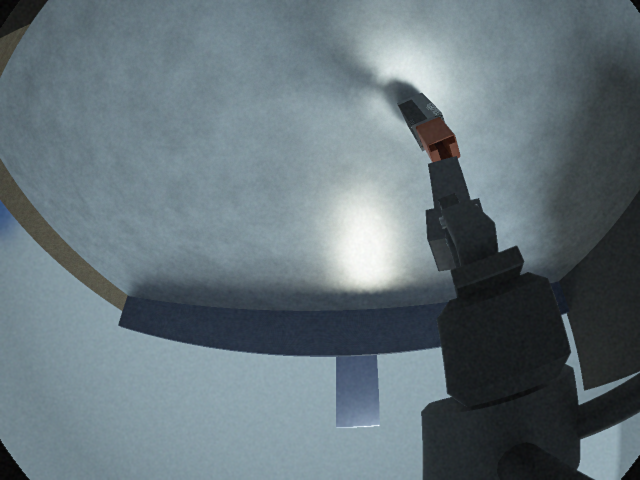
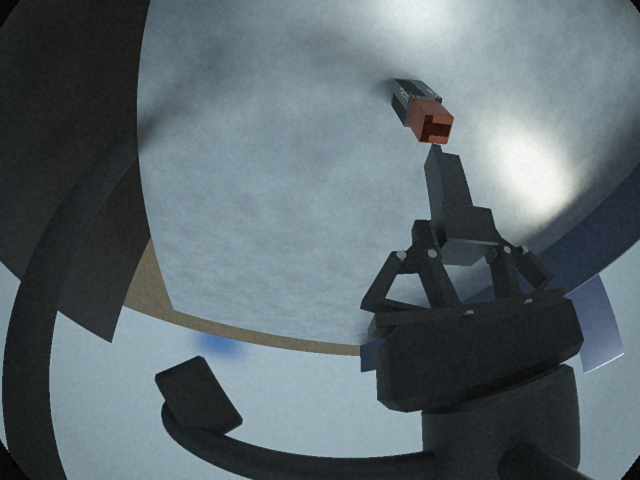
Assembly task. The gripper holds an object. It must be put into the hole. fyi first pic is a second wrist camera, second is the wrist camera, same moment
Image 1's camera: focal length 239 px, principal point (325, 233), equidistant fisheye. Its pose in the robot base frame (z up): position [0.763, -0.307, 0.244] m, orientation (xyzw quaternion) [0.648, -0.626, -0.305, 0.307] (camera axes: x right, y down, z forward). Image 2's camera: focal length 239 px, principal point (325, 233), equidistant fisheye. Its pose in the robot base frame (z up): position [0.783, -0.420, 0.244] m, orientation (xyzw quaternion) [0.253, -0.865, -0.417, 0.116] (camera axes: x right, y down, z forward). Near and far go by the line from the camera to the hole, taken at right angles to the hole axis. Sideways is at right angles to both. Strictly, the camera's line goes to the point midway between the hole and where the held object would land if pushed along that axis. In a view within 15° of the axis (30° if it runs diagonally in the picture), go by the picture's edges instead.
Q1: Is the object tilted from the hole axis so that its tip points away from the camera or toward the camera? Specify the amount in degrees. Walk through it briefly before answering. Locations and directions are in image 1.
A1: Tip at (445, 172)
20 mm back along its center line: (450, 189)
If it were straight, that would be at (455, 190)
The difference has a component of 3.2 px toward the camera
At about 1.02 px/mm, that's 3.2 / 1.02 = 3.1 mm
Its rear end leans asin(3.1 / 20) = 9° that way, so its tip points away from the camera
Answer: 9 degrees away

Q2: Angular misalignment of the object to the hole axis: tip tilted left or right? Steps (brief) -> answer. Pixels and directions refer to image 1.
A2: Tip at (445, 172)
20 mm back along its center line: (450, 189)
If it were straight, that would be at (455, 190)
The difference has a component of 4.6 px left
At about 1.45 px/mm, that's 4.6 / 1.45 = 3.2 mm
Its rear end leans asin(3.2 / 20) = 9° that way, so its tip points right
Answer: Right
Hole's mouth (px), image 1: (444, 151)
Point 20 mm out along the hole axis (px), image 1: (454, 166)
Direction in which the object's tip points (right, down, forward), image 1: [0.23, -0.76, 0.61]
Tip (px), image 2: (442, 157)
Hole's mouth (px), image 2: (436, 129)
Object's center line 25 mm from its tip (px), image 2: (449, 185)
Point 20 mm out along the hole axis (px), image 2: (446, 143)
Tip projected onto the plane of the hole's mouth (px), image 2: (430, 138)
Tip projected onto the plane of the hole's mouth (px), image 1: (434, 152)

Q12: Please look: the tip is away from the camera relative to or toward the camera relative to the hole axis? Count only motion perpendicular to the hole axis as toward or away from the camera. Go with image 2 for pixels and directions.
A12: Away

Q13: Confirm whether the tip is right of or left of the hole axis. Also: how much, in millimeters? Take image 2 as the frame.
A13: 8.2 mm left

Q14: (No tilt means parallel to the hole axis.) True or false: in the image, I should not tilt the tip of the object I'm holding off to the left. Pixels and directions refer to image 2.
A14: False

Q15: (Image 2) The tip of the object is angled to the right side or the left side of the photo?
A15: It is angled to the right side.
